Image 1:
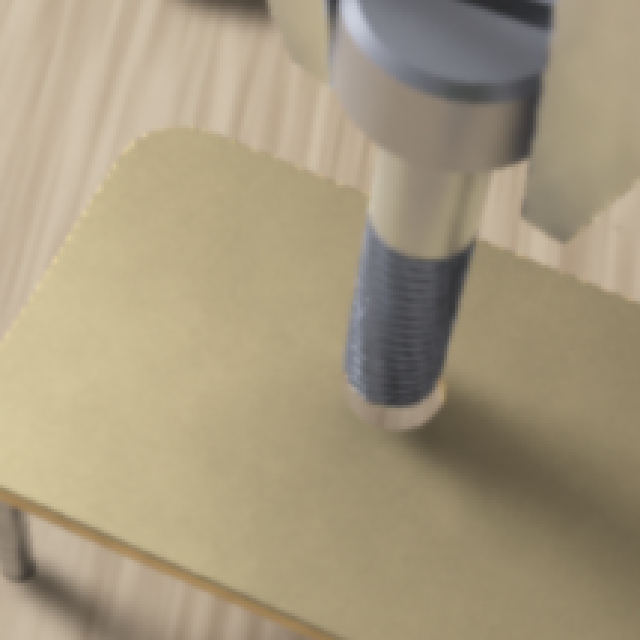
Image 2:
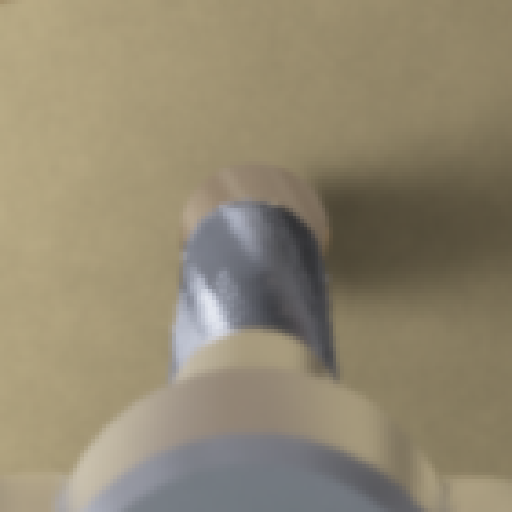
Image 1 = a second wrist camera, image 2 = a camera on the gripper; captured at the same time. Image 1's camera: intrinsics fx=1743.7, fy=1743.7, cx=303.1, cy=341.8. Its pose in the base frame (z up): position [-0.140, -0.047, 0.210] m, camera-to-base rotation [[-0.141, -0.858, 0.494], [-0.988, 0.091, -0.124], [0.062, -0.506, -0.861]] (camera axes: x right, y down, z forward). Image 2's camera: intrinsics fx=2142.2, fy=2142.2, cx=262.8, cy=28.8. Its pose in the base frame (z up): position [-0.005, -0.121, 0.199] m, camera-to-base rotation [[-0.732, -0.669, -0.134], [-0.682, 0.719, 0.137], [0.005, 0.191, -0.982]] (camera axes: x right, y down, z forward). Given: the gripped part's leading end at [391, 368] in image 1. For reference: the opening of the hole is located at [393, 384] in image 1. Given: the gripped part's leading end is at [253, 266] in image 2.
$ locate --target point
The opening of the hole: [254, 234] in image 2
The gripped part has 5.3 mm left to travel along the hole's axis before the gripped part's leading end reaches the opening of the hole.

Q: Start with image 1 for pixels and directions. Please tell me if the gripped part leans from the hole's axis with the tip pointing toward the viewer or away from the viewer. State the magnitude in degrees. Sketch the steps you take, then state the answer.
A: If it were straight, the gripped part would be seen about 30° from end-on
It's seen about 30° from end-on
Its back end leans 30 - 30 = 0°
=> 0°
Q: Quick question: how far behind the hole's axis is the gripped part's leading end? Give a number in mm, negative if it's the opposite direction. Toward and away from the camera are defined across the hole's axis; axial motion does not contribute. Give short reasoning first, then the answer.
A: Image 1: tip at [391, 368], hole at [393, 384]
Image 2: tip at [253, 266], hole at [254, 234]
Let g be the gap along the axis, d the offset away from image 1's camera, and s the offset to the right in image 1
s ≈ -0.6 mm
In image 1 it looks 1.8 mm out along the axis: 0.5 g + 0.87 d = 1.8
In image 2 it looks 2.6 mm out along the axis: 0.28 g - 0.86 d - 0.43 s = 2.6
Solving: g = 5.3 mm, d = -1.0 mm
=> -1.0
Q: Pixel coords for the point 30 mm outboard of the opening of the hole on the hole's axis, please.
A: [422, 248]
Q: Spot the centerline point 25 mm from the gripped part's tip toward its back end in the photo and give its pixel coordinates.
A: [416, 253]
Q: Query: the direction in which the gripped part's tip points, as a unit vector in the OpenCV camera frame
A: [-0.06, 0.51, 0.86]
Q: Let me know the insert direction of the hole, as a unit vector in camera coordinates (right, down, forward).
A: [-0.06, 0.51, 0.86]
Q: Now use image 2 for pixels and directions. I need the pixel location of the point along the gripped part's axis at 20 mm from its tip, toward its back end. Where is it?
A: [253, 348]
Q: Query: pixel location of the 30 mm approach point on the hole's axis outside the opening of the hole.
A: [254, 355]
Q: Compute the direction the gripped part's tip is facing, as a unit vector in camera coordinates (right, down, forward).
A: [0.00, -0.19, 0.98]
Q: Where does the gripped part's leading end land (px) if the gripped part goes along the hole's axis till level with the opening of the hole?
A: [253, 247]
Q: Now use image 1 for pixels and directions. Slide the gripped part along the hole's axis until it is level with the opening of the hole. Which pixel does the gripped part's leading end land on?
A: [387, 389]
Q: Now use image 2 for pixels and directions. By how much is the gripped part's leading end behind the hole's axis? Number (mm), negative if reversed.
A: 1.1
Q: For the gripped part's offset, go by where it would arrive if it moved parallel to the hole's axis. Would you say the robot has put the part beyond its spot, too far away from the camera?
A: Yes
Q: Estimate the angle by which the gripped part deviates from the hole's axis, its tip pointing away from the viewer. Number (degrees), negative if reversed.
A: 0
